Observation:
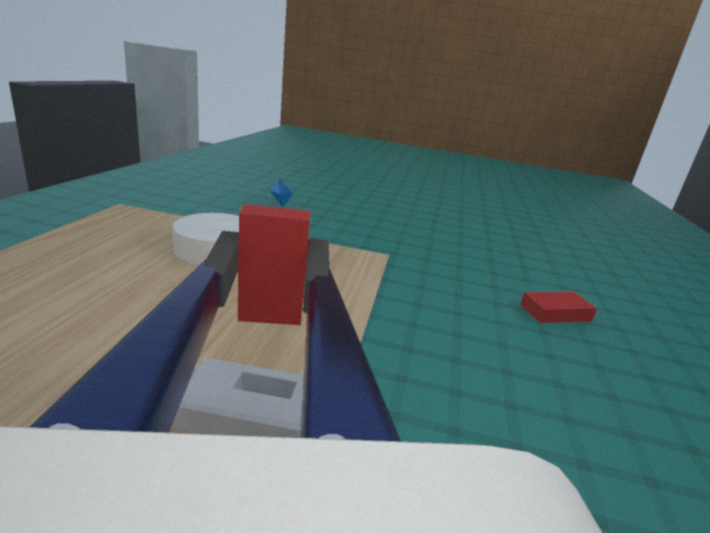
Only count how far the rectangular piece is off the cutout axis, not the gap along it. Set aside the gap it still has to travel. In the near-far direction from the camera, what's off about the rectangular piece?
It's too near the camera.

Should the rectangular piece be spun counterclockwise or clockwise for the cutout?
Clockwise
